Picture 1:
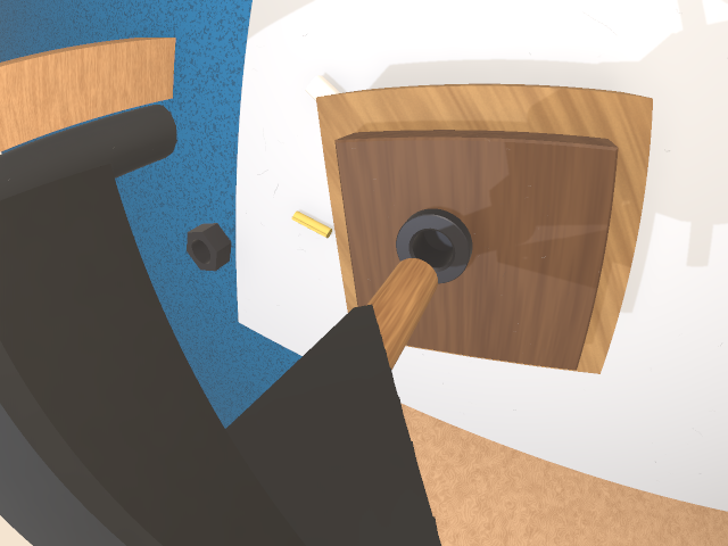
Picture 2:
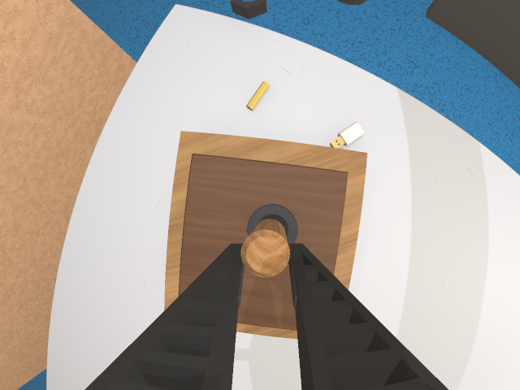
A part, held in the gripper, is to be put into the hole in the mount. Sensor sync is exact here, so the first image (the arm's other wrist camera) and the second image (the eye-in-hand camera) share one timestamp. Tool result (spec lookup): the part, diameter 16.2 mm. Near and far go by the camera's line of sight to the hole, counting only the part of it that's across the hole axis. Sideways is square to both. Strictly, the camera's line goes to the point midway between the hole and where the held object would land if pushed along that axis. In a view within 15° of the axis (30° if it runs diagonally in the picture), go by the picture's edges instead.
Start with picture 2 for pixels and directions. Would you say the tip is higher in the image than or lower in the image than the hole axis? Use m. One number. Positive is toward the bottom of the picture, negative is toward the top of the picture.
-0.0003

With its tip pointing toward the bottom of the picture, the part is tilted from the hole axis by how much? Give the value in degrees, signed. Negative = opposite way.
1

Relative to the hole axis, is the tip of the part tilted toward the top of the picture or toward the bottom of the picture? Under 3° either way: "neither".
neither
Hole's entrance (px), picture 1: (431,250)
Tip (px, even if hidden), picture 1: (417,276)
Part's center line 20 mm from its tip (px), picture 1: (397,306)
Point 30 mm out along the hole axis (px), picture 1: (407,289)
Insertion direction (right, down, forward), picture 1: [0.39, -0.47, 0.79]
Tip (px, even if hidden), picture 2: (269,233)
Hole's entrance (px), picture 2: (272,229)
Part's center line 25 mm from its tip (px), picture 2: (268,240)
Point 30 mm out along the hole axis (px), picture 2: (271,237)
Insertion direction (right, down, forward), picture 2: [0.04, 0.01, 1.00]
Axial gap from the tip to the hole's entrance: 0.0189 m
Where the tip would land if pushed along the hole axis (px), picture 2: (270,229)
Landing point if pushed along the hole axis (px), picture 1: (431,253)

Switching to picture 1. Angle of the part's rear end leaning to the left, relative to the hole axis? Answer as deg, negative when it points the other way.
1
